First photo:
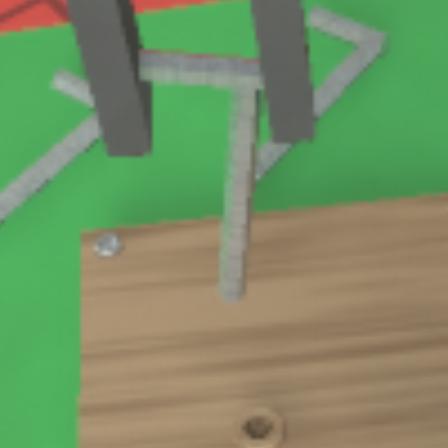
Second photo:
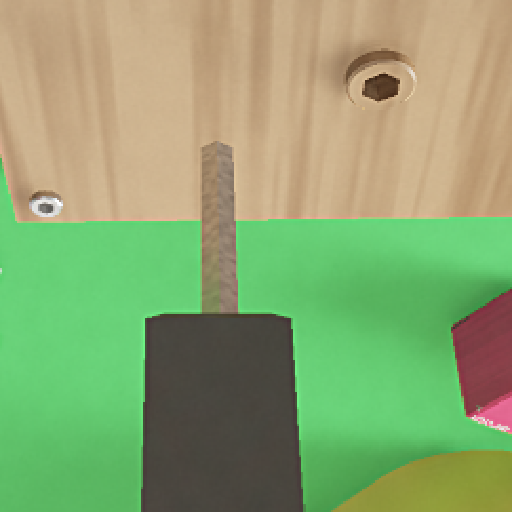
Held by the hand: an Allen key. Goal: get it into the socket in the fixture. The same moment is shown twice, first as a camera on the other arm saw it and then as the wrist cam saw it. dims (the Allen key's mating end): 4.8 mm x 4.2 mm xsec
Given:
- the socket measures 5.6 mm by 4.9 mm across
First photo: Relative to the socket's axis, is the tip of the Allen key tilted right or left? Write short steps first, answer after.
Tip at (231, 294)
30 mm back along its center line: (241, 159)
If it were straight, that would be at (204, 161)
The difference has a component of 37.4 px right
At about 6.28 px/mm, that's 37.4 / 6.28 = 6.0 mm
Its rear end leans asin(6.0 / 30) = 12° that way, so its tip points left
So: Left
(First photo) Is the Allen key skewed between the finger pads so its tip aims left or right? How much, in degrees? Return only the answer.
11° left
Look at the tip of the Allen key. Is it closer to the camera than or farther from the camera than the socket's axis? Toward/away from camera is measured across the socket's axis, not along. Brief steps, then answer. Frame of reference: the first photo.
The first photo: tip at (231, 294), socket at (258, 427)
The second photo: tip at (216, 154), socket at (381, 87)
Let g be the gap along the axis, d the offset away from the first photo's camera, and s the offset to the right in the first photo
s ≈ 0.1 mm
In the first photo it looks 23.5 mm out along the axis: 0.64 g + 0.77 d = 23.5
In the second photo it looks -22.4 mm across the axis (right is positive): -0.99 d + 0.12 s = -22.4
Solving: g = 9.5 mm, d = 22.6 mm
So: Farther
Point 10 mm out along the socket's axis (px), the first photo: (250, 389)
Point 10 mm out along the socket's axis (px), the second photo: (389, 142)
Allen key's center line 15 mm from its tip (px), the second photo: (218, 227)
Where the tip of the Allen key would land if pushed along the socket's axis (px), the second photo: (215, 101)
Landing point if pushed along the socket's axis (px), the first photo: (239, 331)
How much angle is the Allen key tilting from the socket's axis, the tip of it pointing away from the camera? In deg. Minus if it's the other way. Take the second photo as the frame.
11
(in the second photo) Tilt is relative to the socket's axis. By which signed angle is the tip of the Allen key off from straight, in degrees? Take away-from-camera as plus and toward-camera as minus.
+11°
